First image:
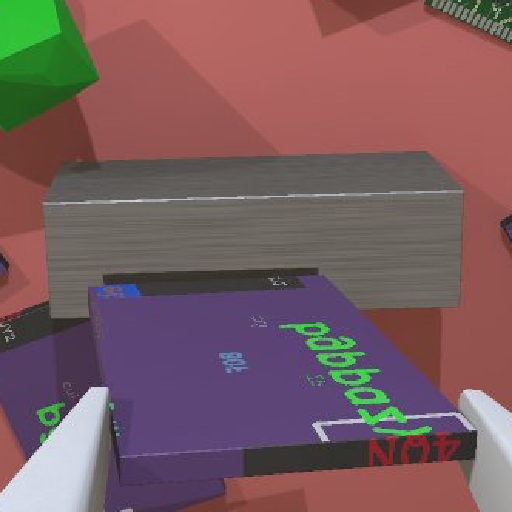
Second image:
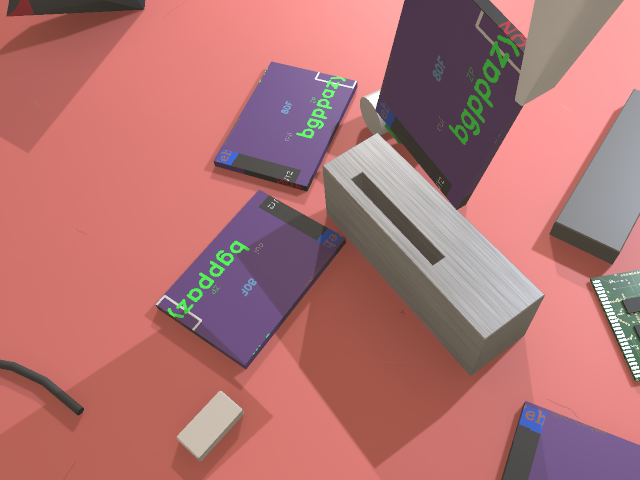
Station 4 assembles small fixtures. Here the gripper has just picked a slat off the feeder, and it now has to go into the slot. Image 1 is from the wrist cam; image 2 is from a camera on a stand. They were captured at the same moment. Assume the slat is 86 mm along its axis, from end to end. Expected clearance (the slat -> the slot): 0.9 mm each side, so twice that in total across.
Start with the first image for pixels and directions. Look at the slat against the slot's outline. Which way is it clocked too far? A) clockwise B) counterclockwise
A
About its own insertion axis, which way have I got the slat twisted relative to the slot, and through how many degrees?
Clockwise, through 2 degrees.
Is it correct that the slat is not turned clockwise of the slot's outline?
No
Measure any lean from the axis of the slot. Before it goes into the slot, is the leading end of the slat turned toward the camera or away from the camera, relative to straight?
away
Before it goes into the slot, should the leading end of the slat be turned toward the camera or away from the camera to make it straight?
toward
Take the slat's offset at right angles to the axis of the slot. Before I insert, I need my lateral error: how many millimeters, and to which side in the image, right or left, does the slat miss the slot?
0.9 mm, left
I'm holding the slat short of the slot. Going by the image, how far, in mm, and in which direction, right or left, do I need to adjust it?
0.9 mm, right
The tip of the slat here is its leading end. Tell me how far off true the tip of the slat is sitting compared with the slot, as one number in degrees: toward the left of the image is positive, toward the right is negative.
9°
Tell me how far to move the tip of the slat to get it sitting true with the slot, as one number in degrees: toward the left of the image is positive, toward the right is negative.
-9°
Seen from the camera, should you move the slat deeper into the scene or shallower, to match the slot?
Deeper
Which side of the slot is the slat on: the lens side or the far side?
the lens side
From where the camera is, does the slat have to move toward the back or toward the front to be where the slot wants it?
back
